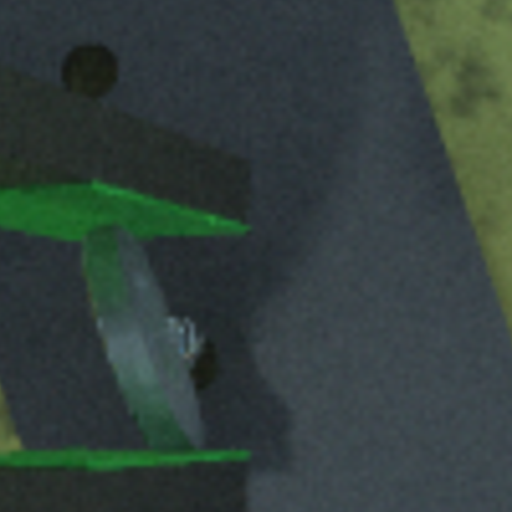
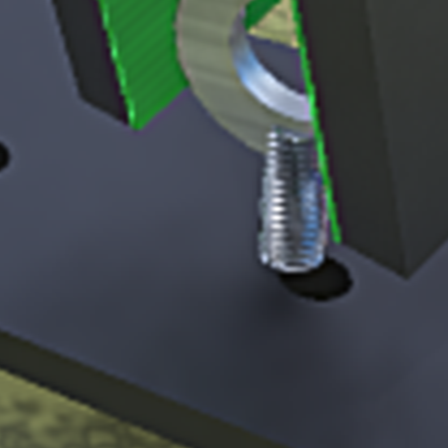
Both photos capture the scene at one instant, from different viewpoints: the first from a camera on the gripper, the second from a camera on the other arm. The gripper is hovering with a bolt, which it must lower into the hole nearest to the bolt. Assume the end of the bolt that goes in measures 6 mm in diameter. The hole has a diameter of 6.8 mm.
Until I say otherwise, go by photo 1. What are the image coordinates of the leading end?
(177, 344)
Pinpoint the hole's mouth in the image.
(189, 363)
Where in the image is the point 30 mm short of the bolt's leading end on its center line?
(130, 337)
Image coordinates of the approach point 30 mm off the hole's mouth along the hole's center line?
(149, 374)
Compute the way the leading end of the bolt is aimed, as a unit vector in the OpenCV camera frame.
[-0.01, -0.02, 1.00]
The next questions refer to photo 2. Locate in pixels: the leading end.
(290, 252)
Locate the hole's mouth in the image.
(314, 276)
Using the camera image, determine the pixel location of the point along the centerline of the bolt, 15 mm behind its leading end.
(302, 121)
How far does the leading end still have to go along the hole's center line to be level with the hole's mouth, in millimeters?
2.0 mm
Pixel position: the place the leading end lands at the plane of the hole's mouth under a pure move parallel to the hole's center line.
(287, 269)
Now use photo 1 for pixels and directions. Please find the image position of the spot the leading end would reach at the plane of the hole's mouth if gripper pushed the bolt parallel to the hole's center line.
(179, 343)
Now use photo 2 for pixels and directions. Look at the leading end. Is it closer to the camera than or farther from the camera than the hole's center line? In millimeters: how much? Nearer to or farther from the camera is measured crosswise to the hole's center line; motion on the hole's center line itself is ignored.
farther, 0.3 mm
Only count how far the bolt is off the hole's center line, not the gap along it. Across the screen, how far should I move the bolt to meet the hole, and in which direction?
2.5 mm to the right
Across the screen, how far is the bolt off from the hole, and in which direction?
2.5 mm to the left
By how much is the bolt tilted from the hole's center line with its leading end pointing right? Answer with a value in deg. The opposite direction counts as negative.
2
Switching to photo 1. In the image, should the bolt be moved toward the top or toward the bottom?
Bottom
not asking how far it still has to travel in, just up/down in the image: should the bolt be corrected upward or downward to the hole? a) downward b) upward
a
